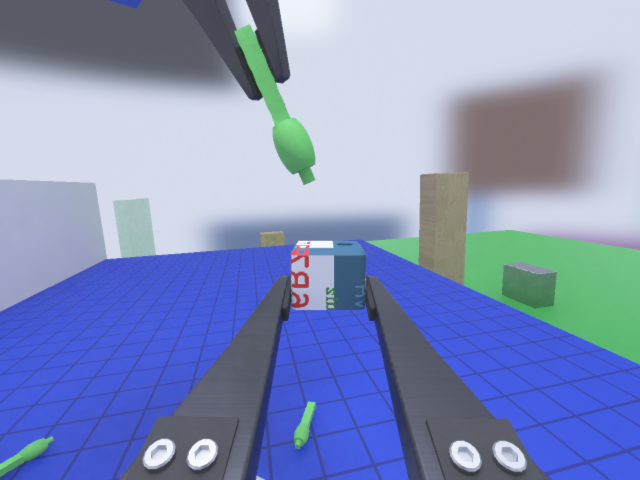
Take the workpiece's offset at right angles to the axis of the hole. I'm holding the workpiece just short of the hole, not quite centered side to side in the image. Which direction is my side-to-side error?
Leftward.

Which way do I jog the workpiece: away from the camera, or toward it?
toward

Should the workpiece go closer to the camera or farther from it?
Closer

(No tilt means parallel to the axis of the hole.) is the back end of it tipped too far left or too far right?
left
